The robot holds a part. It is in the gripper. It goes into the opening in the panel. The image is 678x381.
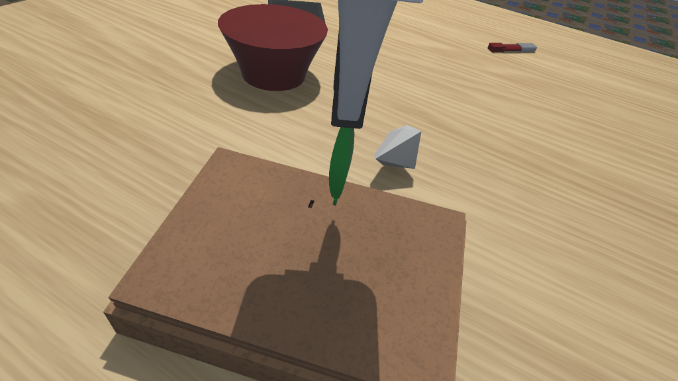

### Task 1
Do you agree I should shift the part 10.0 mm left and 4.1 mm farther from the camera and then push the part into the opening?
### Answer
Not yet. Swing the part's rear end 2.5° closer to the camera, pivoting on its tip. Roll it 3.1° clockwise, as seen from its rear end. Then make that move, and push it straight in.
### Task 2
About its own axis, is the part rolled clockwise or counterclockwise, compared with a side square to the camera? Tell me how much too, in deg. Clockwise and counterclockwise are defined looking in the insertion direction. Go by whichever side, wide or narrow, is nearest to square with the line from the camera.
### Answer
Unclear from this view: probably between 11.0° clockwise and 20.0° counterclockwise. I'd look again from closer, or from another side.
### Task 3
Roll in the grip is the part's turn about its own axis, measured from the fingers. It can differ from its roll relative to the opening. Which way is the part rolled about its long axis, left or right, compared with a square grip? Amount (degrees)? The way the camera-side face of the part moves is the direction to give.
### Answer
Can't tell exactly from this view: probably between 23.0° left and 9.0° right. A closer look or another angle would help.
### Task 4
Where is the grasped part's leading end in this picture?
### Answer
(335, 201)
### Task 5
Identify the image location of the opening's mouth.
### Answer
(311, 204)
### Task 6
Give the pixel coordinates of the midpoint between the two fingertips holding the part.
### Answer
(347, 103)
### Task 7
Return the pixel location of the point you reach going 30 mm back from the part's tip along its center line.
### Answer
(343, 145)
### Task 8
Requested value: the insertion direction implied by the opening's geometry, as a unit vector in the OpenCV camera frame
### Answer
[-0.09, 0.65, 0.76]
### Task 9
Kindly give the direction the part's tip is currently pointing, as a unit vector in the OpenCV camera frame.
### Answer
[-0.10, 0.68, 0.73]
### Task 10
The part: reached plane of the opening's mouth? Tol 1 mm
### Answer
no
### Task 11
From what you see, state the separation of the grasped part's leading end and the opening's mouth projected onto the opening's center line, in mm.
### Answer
8.0 mm
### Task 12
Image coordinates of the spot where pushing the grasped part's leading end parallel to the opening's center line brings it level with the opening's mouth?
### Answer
(333, 213)
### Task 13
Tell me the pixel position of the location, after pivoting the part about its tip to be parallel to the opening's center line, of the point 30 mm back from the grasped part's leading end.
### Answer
(343, 147)
